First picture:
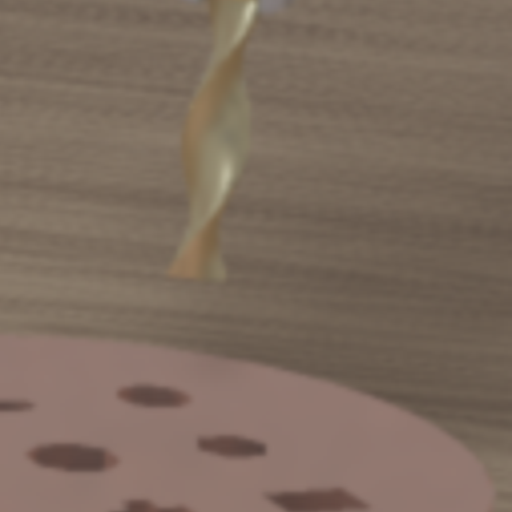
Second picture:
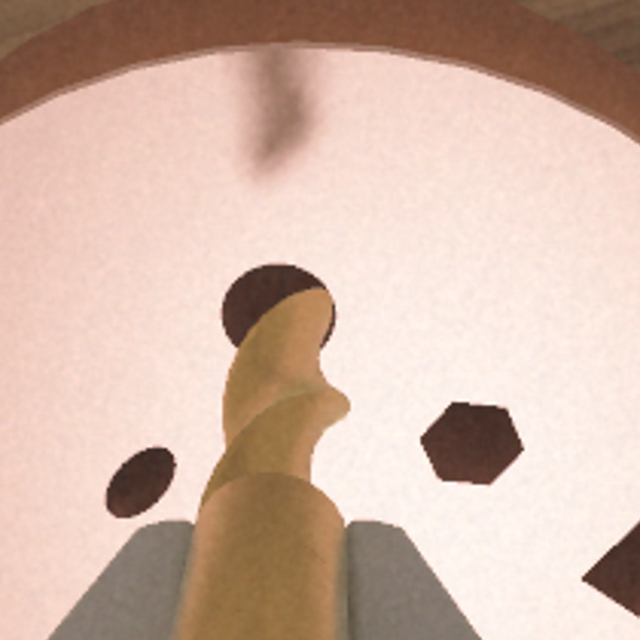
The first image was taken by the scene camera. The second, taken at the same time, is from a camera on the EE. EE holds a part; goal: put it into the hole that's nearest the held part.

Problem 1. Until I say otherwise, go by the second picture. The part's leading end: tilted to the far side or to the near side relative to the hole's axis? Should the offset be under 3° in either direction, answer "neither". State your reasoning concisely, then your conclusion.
If it were straight, the part would be seen about 28° from end-on
It's seen about 19° from end-on
Its tail end leans 28 - 19 = 9° to the near side, so its leading end points to the far side
Answer: Far side
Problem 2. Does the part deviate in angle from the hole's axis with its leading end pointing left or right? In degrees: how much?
1° right
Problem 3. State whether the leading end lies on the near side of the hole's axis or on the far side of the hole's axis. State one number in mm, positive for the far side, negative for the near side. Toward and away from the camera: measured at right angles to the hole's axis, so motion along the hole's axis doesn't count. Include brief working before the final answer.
The second picture: leading end at [294, 335], hole at [278, 315]
The first picture: leading end at [196, 277], hole at [154, 396]
Let g be the gap along the axis, d the offset away from the second picture's camera, and s the offset to the right in the second picture
s ≈ 1.7 mm
In the second picture it looks 1.7 mm out along the axis: 0.46 g + 0.89 d - 0.01 s = 1.7
In the first picture it looks 19.0 mm out along the axis: 0.96 g - 0.24 d - 0.14 s = 19.0
Solving: g = 18.2 mm, d = -7.5 mm
Answer: -7.5
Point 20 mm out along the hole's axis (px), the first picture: [164, 272]
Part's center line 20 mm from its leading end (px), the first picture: [214, 150]
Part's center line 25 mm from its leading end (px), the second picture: [283, 435]
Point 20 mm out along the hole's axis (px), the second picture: [272, 413]
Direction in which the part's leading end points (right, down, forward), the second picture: [0.01, -0.38, 0.92]
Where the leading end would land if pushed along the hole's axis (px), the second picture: [299, 251]
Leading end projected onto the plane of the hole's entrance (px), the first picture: [187, 389]
